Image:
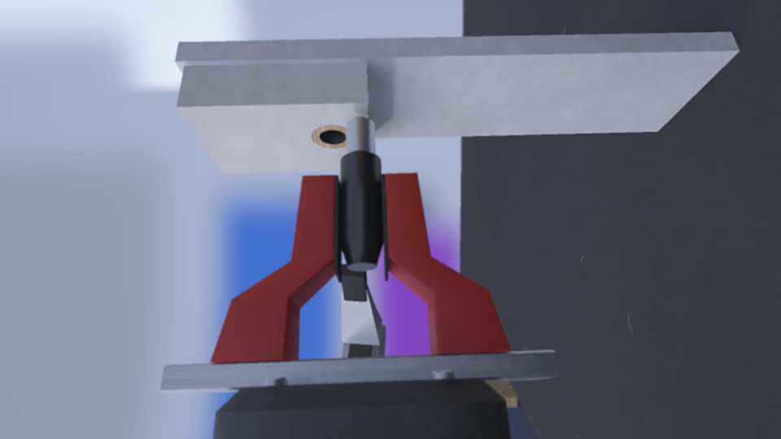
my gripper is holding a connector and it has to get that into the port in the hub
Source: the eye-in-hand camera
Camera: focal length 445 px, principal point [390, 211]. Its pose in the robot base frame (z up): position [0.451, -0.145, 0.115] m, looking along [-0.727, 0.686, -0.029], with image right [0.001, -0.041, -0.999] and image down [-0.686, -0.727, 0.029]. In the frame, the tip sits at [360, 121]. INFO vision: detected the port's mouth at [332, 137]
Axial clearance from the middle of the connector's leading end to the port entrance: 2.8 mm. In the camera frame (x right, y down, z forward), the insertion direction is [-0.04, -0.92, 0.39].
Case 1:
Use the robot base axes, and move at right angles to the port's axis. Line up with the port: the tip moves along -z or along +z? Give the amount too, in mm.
+z, 9.7 mm
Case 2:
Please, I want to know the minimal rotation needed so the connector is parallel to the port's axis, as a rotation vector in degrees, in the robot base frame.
[0, 0, 0]
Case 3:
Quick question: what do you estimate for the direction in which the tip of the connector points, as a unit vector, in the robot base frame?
[0.34, 0.94, 0.00]
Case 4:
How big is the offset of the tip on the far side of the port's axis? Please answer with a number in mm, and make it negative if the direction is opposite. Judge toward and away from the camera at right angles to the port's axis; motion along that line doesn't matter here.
-13.4
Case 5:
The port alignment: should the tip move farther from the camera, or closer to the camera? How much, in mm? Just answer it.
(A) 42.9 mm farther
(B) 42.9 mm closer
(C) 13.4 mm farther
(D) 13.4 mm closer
C
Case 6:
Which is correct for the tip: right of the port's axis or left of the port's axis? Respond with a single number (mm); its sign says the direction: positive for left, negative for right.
-8.7
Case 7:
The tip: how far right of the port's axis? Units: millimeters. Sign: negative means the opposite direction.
8.7
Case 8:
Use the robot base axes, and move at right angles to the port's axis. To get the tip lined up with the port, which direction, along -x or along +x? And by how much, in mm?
-x, 11.9 mm
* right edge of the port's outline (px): [346, 137]
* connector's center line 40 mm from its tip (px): [361, 245]
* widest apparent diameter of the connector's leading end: 20 px
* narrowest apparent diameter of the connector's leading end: 11 px
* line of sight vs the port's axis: 57°
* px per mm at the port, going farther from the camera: 1.6
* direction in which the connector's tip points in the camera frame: [-0.04, -0.92, 0.39]
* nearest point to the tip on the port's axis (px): [332, 144]
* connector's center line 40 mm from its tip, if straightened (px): [361, 245]
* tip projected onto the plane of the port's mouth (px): [360, 114]
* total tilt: 0°
